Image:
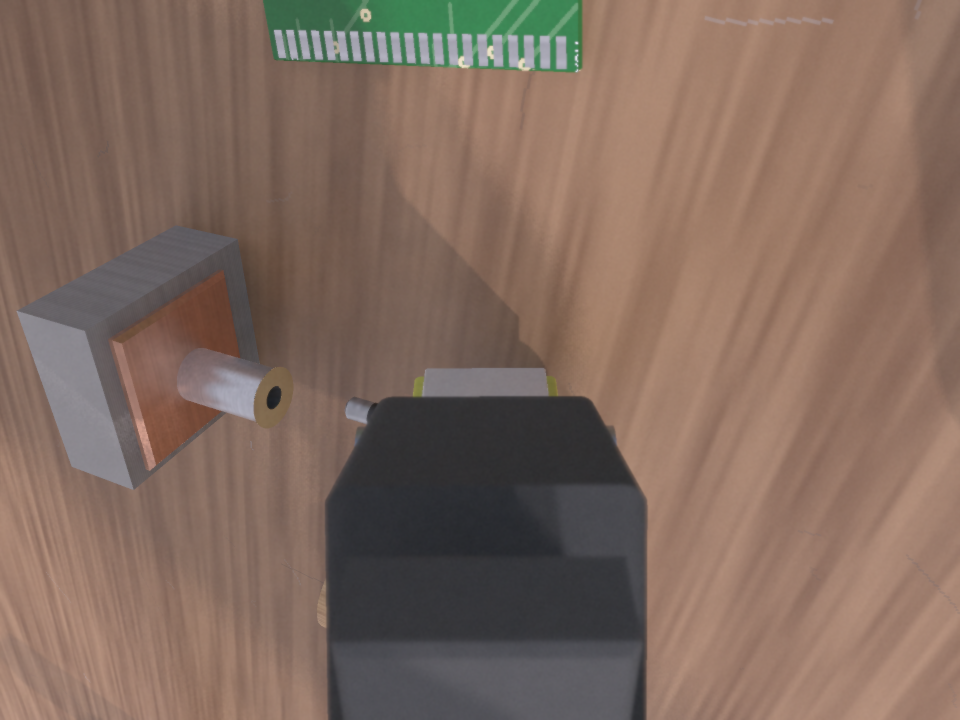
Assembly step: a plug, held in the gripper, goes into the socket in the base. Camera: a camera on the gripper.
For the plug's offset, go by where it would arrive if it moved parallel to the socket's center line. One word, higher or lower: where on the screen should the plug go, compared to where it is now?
lower
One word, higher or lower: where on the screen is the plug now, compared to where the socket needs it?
higher
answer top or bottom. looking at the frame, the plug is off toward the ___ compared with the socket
top
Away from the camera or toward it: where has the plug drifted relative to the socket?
Away from it
